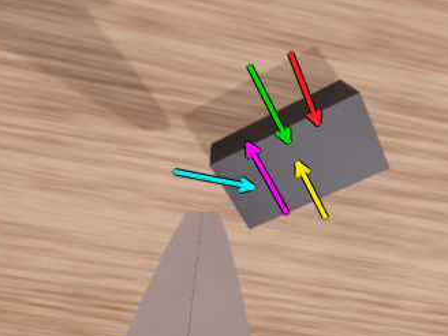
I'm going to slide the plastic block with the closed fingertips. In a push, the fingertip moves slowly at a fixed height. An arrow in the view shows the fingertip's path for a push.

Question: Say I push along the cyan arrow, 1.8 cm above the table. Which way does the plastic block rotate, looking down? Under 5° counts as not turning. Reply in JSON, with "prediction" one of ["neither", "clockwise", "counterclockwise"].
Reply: {"prediction": "counterclockwise"}
